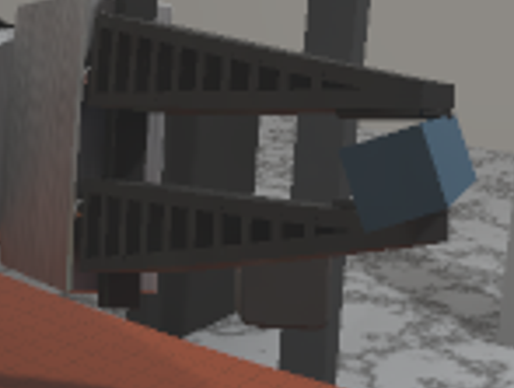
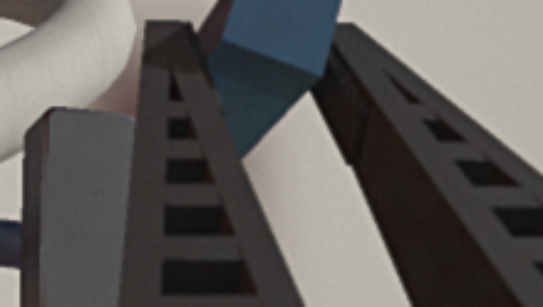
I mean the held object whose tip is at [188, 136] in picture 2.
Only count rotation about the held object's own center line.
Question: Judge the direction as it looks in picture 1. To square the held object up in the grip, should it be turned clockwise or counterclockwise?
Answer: clockwise
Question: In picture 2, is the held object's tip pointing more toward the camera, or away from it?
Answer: away
